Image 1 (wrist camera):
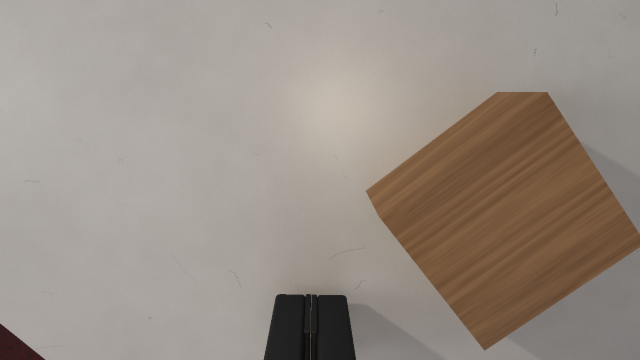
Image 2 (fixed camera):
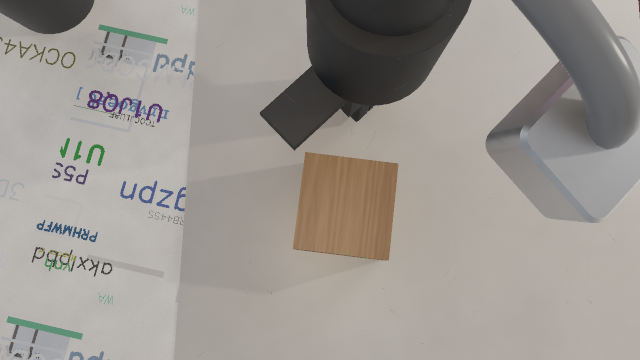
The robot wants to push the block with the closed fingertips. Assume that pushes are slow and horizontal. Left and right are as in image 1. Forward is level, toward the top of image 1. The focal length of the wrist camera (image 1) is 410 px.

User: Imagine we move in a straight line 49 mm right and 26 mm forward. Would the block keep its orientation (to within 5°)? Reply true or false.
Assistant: false

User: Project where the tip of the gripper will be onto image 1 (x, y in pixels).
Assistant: [451, 254]
